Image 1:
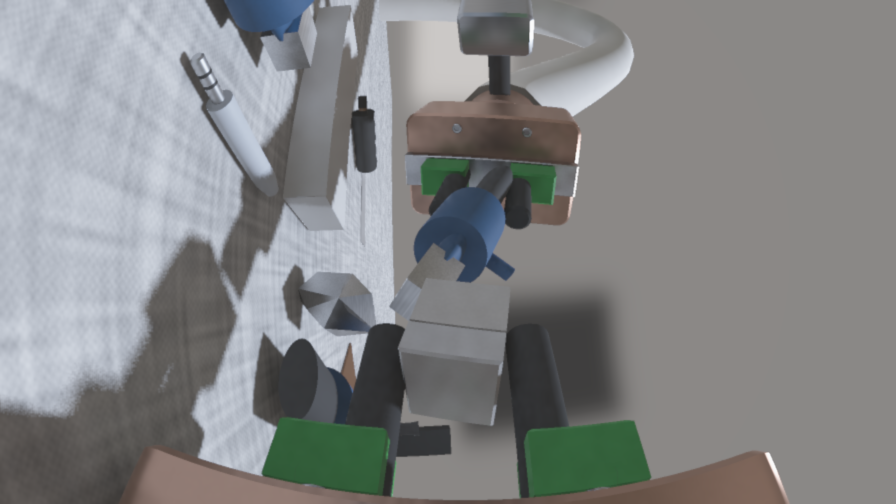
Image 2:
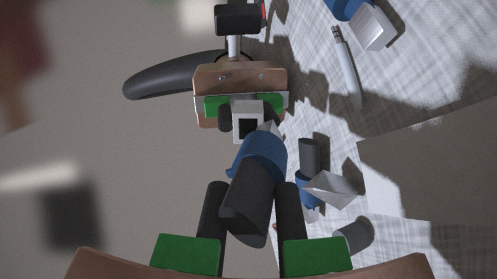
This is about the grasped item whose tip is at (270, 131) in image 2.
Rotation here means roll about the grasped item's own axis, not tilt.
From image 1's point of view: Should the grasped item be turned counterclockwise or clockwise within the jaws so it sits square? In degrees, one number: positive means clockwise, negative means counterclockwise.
-30
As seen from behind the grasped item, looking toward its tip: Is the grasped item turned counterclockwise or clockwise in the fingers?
Counterclockwise
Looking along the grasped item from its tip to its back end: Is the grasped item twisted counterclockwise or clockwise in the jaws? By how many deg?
Clockwise, 30°
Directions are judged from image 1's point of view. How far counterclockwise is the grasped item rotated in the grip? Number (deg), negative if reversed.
-30
